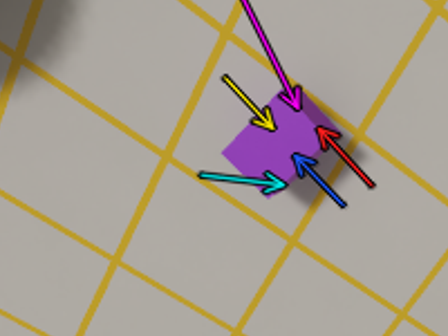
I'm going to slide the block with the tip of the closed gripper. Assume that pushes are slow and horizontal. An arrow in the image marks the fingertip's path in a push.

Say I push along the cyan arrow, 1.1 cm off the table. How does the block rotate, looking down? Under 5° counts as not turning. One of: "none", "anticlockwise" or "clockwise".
anticlockwise

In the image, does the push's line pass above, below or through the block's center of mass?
Below it

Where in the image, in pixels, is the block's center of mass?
(283, 143)

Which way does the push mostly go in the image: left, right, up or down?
right
